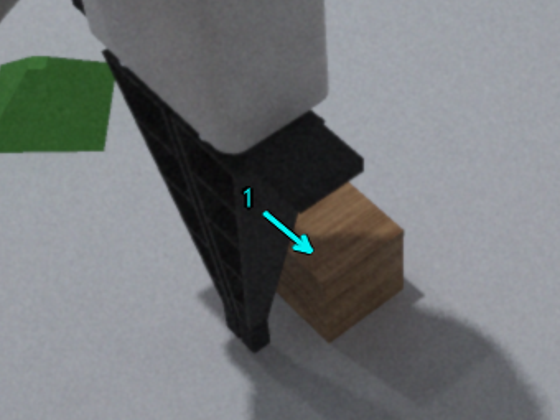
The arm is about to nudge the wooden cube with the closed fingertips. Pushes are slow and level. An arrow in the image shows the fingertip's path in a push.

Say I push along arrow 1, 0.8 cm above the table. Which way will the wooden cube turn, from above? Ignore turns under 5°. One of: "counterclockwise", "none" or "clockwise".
none
